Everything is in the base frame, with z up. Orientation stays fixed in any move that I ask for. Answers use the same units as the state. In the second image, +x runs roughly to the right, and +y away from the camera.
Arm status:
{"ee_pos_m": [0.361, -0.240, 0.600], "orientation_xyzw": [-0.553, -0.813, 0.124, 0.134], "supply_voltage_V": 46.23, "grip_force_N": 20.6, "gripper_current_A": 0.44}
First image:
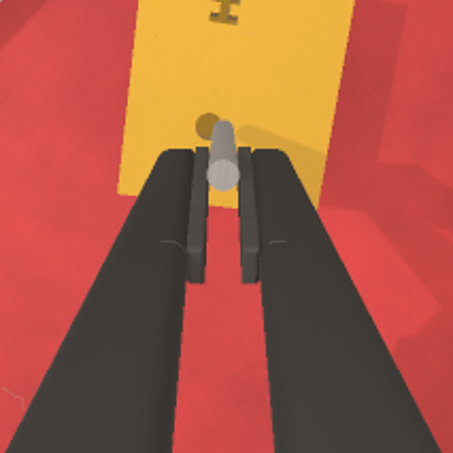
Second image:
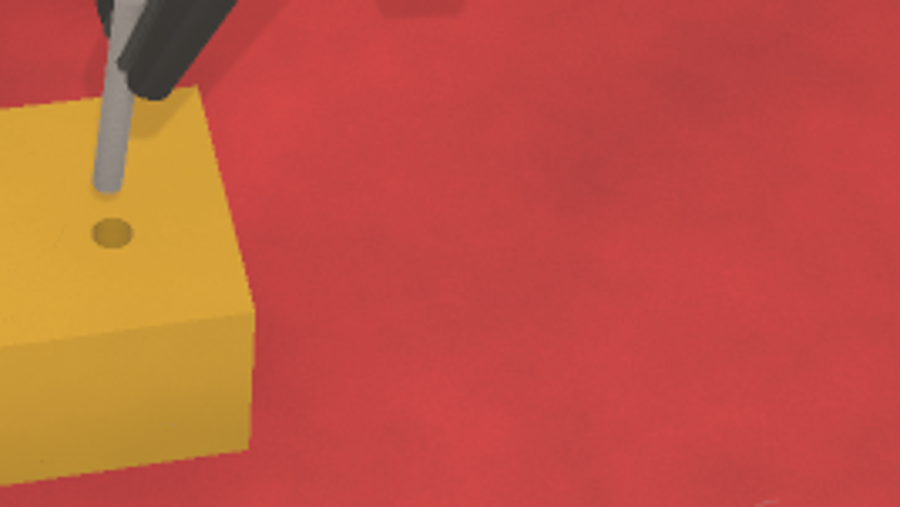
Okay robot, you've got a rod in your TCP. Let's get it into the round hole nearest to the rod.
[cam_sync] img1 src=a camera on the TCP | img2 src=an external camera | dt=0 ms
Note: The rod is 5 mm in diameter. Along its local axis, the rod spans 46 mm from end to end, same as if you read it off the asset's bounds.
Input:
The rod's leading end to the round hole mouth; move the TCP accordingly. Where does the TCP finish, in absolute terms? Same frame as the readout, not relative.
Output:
[0.362, -0.243, 0.590]
